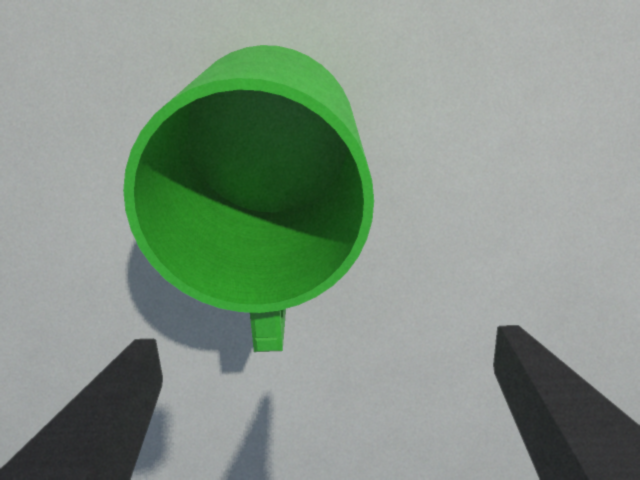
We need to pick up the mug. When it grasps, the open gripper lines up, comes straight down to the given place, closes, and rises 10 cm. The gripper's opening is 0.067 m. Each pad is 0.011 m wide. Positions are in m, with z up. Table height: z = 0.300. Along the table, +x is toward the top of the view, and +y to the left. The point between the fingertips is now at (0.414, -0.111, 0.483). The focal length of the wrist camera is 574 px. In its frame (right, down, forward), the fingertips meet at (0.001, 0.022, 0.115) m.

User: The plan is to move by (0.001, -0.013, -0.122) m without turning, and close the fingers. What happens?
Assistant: It's held firmly, and lifts cleanly.

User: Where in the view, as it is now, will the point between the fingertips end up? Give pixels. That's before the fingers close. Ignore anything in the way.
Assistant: (354, 164)

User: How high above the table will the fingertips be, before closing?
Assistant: 0.061 m

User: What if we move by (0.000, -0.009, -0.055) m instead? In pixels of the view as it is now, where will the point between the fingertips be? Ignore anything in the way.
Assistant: (354, 238)

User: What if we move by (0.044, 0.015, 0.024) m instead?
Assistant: (221, 185)
